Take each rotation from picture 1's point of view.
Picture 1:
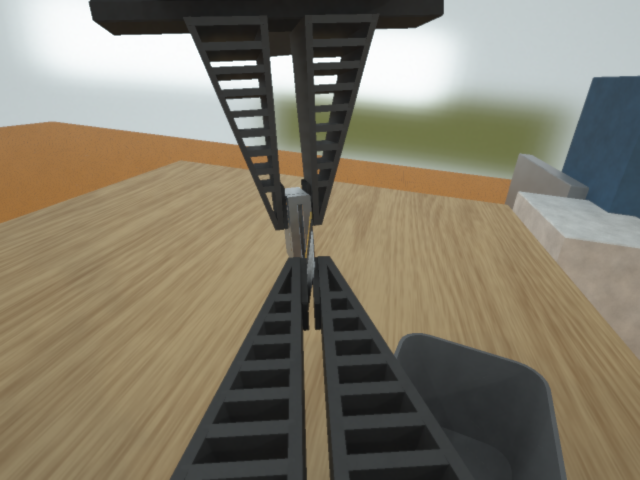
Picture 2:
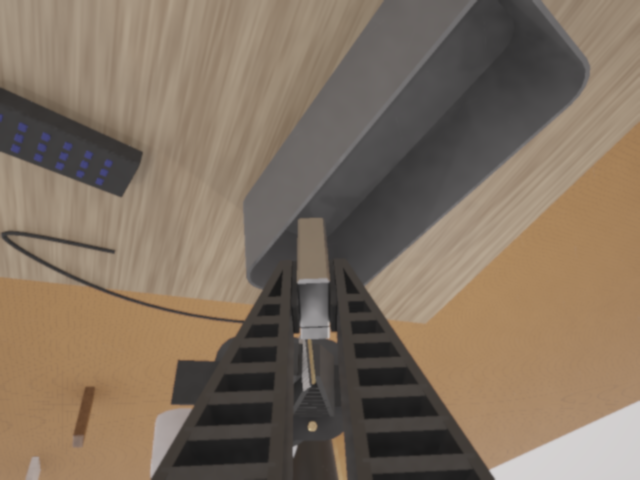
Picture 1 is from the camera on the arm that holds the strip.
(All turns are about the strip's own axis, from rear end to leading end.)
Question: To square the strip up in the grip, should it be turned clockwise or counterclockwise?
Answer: Counterclockwise

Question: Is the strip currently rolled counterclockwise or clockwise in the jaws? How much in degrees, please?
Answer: Clockwise, 6.8°
